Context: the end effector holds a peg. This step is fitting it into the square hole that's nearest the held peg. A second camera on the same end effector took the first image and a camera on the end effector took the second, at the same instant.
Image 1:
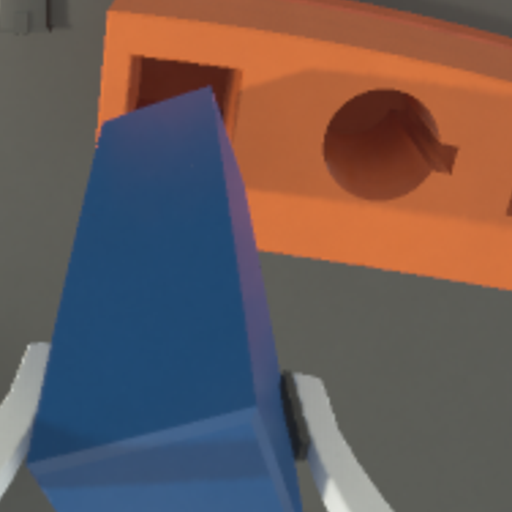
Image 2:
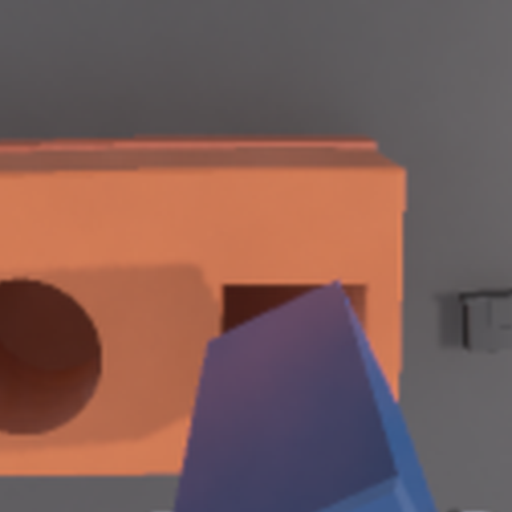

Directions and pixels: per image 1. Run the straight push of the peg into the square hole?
No. Tilt the peg's tail end 2° left, pivoting on its leading end. Twist it 26° clockwise, as seen from its tail end. Shift the peg 0.0024 m toward the camera. Then guide it straight in.
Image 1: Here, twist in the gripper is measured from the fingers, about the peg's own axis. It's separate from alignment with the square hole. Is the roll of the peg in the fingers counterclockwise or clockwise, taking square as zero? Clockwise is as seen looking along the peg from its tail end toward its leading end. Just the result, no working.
counterclockwise
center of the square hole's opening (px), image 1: (180, 114)
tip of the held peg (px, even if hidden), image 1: (174, 151)
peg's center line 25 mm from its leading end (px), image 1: (175, 189)
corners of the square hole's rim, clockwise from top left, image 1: (131, 55), (243, 70), (226, 171), (121, 157)
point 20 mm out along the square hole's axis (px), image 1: (178, 136)
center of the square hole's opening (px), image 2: (293, 354)
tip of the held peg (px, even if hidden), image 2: (303, 372)
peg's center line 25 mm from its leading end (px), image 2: (307, 403)
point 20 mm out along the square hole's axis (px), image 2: (299, 376)
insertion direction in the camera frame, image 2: [-0.01, -0.33, 0.94]
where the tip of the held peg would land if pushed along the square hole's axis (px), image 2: (296, 344)
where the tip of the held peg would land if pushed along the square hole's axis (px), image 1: (178, 121)
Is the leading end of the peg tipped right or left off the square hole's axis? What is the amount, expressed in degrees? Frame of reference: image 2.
2° right
